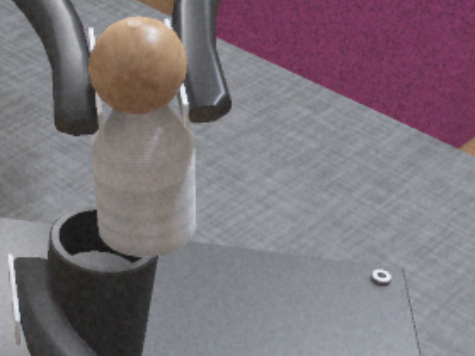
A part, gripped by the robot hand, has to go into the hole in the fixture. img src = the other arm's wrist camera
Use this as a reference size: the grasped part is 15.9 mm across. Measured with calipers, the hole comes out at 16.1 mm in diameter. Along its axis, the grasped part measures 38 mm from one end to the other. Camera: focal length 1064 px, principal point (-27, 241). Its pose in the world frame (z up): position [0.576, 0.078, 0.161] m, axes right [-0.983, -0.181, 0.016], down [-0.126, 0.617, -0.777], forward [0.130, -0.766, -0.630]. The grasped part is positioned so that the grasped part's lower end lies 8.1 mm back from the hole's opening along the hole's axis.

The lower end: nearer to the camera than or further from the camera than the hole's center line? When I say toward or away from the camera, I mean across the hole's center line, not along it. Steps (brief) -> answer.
Lower end at (147, 227), hole at (104, 237)
Gap along the axis ≈ 8.1 mm
Pushed straight in, it lands at (141, 265)
Its miss has a component of 22.8 px nearer to the camera
Scale that way ≈ 3.65 px/mm
Offset = 22.8 / 3.65 = 6.2 mm
So: Nearer
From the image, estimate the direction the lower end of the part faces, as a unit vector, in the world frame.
[-0.16, -0.03, -0.99]
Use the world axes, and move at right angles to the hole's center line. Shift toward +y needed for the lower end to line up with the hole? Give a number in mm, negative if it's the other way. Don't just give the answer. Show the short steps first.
Move to the right ≈ -6.9 mm, along [-1.00, 0.01, 0.00]
Move further from the camera ≈ 6.3 mm, along [-0.01, -1.00, 0.00]
y: -6.9 × 0.01 + 6.3 × -1.0 = -6.4 mm
So: -6.4
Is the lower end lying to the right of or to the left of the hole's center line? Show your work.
Lower end at (147, 227), hole at (104, 237)
Gap along the axis ≈ 8.1 mm
Pushed straight in, it lands at (141, 265)
Its miss has a component of 40.2 px to the right
Scale that way ≈ 5.86 px/mm
Offset = 40.2 / 5.86 = 6.9 mm
So: Right
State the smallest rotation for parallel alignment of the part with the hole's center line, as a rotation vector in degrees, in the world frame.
[2, -9, 0]
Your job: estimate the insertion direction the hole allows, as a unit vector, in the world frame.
[0.00, 0.00, -1.00]
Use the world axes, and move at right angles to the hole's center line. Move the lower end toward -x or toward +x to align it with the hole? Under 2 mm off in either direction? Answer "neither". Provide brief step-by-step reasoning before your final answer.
Move to the right ≈ -6.9 mm, along [-1.00, 0.01, 0.00]
Move further from the camera ≈ 6.3 mm, along [-0.01, -1.00, 0.00]
x: -6.9 × -1.0 + 6.3 × -0.01 = 6.8 mm
So: +x
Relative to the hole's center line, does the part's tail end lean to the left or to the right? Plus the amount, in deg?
Left, 9 degrees
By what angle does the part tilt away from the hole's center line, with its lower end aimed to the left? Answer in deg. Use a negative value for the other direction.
-9
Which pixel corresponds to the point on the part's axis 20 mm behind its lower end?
(141, 126)
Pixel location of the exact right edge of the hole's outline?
(150, 243)
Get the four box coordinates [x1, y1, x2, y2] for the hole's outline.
[58, 209, 150, 267]
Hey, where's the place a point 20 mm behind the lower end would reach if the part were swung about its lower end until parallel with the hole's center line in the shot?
(162, 125)
